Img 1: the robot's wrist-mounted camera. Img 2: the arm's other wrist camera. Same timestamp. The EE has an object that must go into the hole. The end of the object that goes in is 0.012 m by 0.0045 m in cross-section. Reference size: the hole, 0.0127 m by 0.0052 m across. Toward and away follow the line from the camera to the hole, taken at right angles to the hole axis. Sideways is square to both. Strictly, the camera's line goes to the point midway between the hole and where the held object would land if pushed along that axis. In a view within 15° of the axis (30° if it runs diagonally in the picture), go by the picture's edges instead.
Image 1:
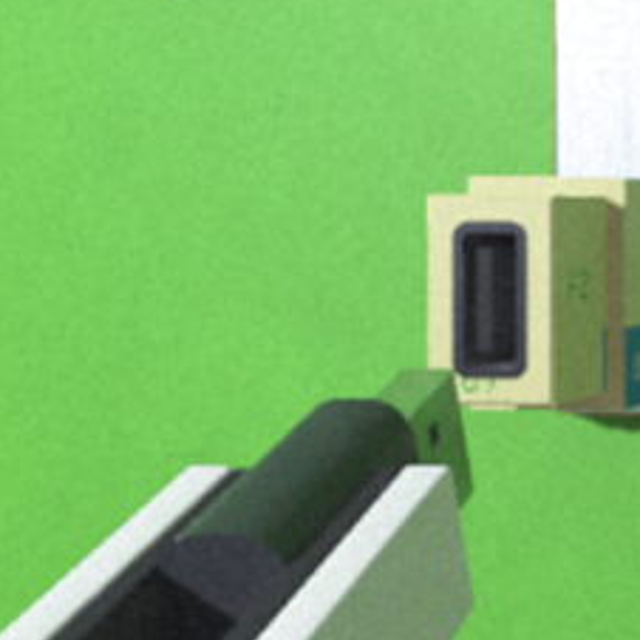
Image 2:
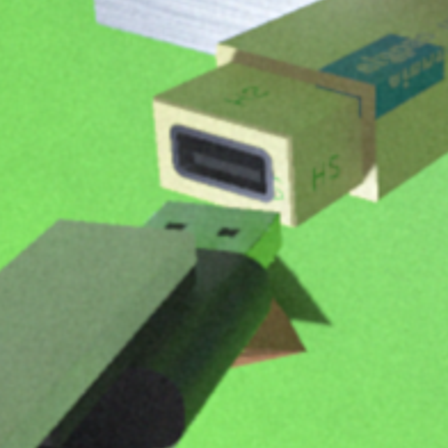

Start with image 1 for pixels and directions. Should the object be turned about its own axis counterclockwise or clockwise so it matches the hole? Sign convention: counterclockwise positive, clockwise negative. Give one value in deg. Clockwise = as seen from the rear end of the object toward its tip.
0

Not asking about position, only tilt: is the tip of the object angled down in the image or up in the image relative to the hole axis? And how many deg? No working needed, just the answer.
20 deg up

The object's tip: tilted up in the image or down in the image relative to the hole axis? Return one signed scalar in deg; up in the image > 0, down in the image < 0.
20

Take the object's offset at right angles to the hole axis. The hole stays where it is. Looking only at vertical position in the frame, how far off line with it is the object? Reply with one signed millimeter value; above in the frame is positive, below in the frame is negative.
-10 mm

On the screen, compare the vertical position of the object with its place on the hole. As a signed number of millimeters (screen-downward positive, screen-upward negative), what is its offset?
+10 mm
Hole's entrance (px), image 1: x=490, y=300
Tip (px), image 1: x=439, y=430
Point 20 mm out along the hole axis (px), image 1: x=379, y=313
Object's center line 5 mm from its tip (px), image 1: x=415, y=459
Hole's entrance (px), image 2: x=221, y=163
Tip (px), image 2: x=225, y=223
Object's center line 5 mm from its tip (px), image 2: x=205, y=246
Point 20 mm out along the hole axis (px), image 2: x=81, y=239
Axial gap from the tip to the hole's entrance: 11 mm
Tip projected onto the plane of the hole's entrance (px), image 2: x=296, y=180
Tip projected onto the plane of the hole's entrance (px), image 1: x=497, y=413
